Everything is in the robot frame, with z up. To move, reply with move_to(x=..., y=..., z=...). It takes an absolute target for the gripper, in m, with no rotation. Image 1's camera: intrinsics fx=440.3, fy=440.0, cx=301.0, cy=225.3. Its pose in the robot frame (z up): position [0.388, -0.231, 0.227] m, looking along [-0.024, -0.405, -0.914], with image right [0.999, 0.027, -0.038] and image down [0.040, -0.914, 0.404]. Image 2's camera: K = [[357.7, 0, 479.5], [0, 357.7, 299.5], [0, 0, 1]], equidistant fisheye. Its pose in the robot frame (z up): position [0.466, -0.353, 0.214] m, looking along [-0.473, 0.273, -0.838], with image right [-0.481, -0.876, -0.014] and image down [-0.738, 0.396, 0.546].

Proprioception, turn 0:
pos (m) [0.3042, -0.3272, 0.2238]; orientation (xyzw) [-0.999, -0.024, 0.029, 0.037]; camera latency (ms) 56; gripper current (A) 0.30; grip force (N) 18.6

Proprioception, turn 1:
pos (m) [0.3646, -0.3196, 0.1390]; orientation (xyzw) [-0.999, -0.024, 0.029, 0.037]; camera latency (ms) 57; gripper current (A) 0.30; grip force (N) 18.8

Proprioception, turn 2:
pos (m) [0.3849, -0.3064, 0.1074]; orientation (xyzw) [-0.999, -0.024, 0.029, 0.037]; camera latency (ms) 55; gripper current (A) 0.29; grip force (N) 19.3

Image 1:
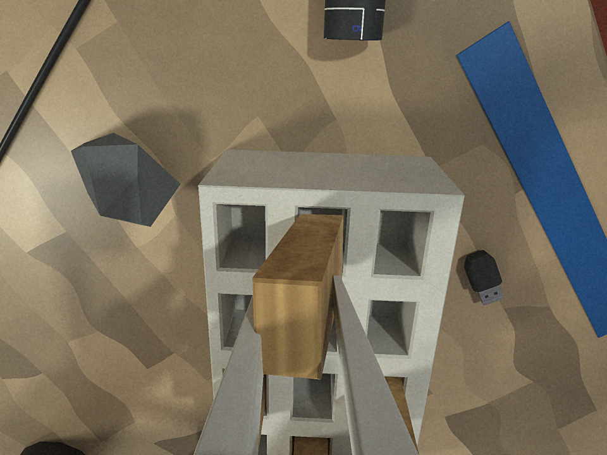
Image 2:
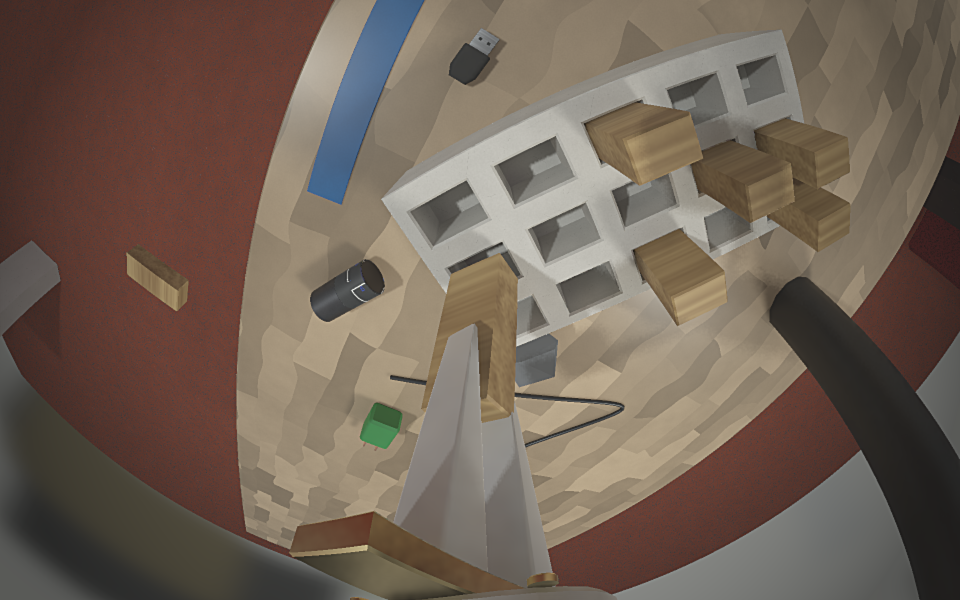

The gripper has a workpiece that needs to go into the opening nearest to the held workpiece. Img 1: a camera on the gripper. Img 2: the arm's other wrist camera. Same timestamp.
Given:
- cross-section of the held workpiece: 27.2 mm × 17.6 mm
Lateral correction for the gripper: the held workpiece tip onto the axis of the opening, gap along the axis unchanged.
move_to(x=0.3846, y=-0.3063, z=0.1074)
